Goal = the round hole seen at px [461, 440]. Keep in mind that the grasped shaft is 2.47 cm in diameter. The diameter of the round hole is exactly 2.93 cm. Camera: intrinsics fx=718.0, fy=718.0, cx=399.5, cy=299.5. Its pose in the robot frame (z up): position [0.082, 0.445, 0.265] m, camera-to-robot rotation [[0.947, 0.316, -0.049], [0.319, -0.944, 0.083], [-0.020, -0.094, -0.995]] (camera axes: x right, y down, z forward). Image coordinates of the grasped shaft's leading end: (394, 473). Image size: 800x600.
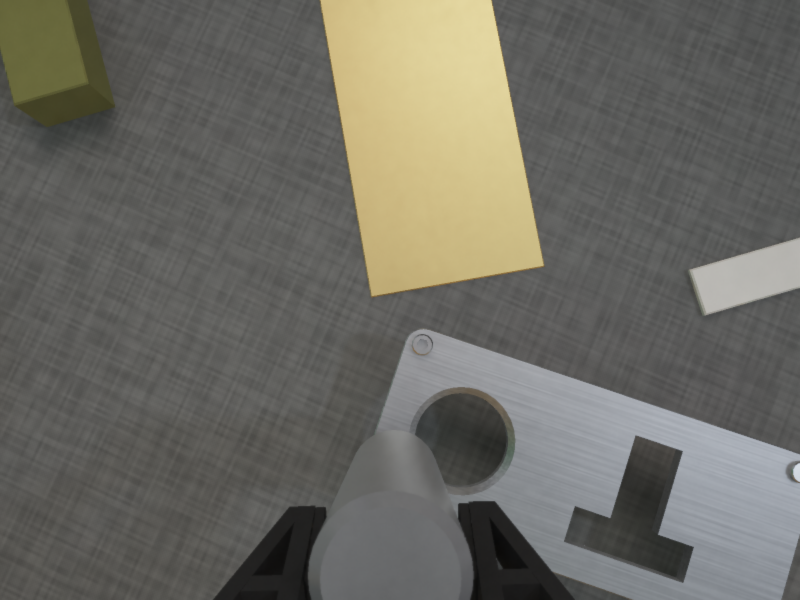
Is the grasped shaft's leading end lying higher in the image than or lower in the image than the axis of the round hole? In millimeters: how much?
lower, 7.3 mm
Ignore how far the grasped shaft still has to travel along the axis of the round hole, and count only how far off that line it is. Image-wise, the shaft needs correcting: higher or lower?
Higher
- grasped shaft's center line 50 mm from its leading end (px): (393, 508)
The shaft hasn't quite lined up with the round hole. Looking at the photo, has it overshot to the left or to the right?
It has overshot to the left.
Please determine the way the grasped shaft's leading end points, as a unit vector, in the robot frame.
[-0.02, 0.00, -1.00]
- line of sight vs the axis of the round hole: 7°
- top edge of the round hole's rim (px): (461, 393)
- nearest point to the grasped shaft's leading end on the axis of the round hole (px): (466, 447)
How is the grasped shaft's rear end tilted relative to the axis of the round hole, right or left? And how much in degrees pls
right, 1°
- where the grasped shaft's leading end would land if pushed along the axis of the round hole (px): (395, 464)
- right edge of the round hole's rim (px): (508, 440)
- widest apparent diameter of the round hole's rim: 95 px
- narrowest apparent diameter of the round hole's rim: 93 px
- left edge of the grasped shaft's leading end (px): (358, 473)
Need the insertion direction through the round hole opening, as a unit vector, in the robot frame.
[0.00, 0.00, -1.00]
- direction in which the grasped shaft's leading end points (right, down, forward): [0.00, 0.09, 1.00]
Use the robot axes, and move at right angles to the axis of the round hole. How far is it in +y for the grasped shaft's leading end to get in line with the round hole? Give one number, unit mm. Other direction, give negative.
13.5
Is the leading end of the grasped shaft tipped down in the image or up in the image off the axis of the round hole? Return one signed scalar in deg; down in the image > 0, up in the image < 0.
0
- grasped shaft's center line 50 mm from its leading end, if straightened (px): (387, 506)
